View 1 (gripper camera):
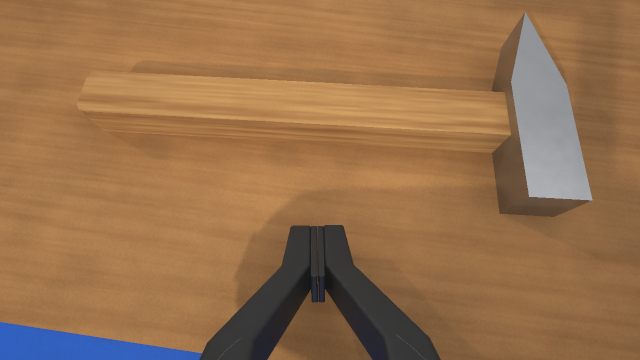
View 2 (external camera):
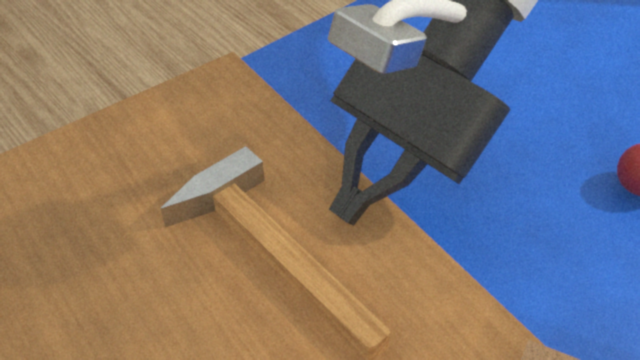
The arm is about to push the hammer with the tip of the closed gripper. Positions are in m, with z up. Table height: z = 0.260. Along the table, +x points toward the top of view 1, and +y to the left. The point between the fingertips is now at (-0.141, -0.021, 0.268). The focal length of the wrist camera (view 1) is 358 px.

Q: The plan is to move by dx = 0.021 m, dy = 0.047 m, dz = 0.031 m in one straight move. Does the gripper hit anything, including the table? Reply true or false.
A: false
